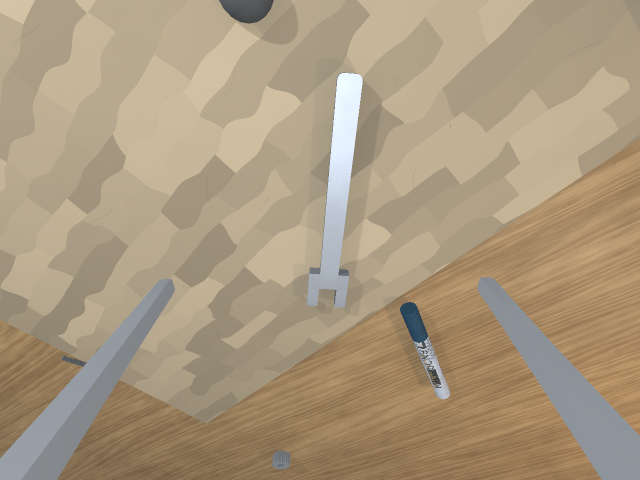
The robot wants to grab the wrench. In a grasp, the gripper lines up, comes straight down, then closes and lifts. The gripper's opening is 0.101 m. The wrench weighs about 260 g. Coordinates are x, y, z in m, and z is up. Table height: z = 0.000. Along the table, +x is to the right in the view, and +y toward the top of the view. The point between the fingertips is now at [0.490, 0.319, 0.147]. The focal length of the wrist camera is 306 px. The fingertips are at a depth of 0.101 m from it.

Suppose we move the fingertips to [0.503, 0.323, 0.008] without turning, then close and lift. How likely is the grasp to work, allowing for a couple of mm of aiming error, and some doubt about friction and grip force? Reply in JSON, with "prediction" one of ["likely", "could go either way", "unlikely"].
{"prediction": "could go either way"}
